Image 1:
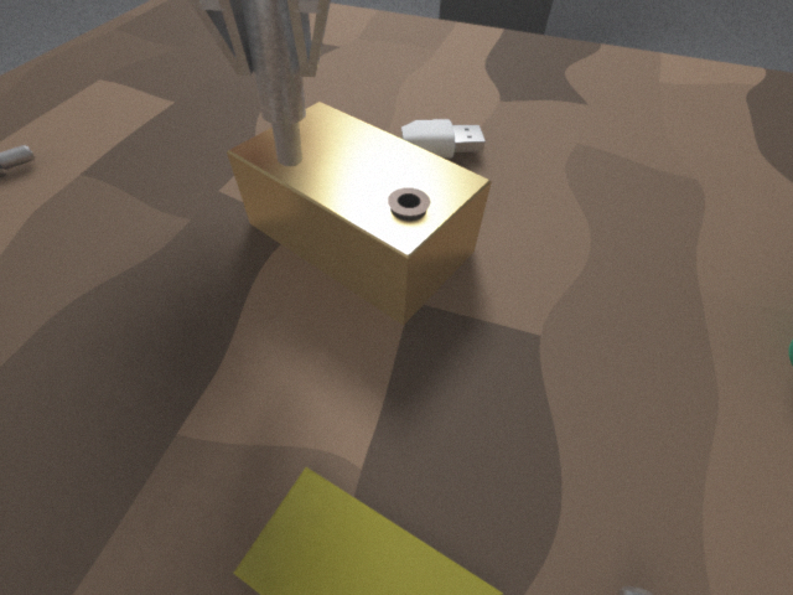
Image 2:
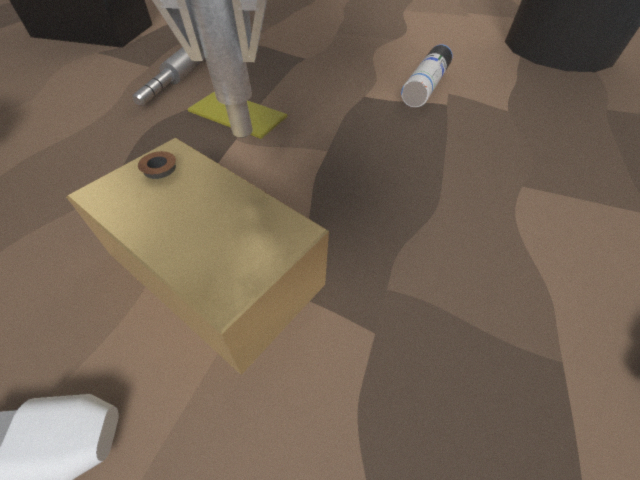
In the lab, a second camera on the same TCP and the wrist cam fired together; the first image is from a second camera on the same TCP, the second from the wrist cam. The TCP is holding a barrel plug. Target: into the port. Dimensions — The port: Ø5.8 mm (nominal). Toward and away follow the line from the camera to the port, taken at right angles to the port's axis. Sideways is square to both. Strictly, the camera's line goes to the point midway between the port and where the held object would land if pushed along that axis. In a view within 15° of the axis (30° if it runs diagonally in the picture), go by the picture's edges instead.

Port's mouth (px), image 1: (408, 200)
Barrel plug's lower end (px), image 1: (290, 162)
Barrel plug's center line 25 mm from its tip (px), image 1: (273, 36)
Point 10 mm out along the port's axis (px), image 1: (411, 165)
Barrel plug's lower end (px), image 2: (243, 133)
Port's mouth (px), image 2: (157, 162)
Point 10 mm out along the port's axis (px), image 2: (144, 132)
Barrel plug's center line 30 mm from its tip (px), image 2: (213, 5)
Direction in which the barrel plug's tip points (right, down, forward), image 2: [0.03, 0.60, 0.80]
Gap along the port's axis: 10.2 mm
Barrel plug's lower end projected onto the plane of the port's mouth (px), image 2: (248, 163)
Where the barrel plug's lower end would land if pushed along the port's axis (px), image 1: (297, 199)

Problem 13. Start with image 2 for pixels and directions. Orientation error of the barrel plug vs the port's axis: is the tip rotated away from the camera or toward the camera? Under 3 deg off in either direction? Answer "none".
none

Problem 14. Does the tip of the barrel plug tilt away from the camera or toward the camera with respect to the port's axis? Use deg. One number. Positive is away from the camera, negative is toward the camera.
0

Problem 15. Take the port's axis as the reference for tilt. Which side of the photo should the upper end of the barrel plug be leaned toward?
The right.
